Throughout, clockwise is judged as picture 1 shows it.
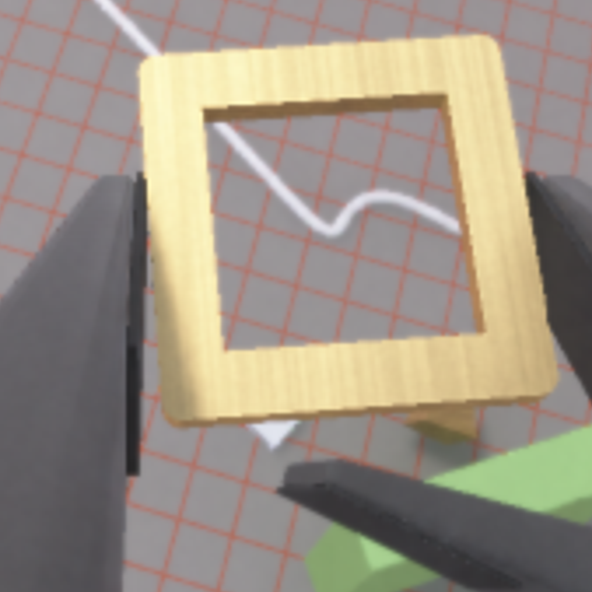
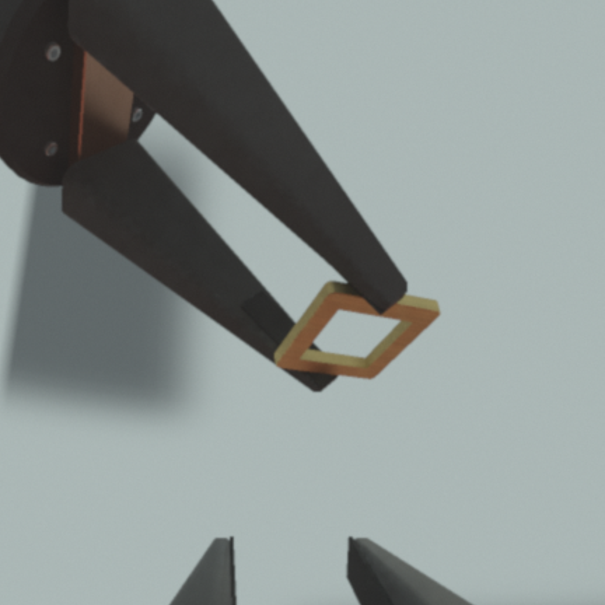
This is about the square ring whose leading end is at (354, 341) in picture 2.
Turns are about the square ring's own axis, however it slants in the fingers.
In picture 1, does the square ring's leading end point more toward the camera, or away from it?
Away

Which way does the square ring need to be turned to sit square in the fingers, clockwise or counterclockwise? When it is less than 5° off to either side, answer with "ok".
ok
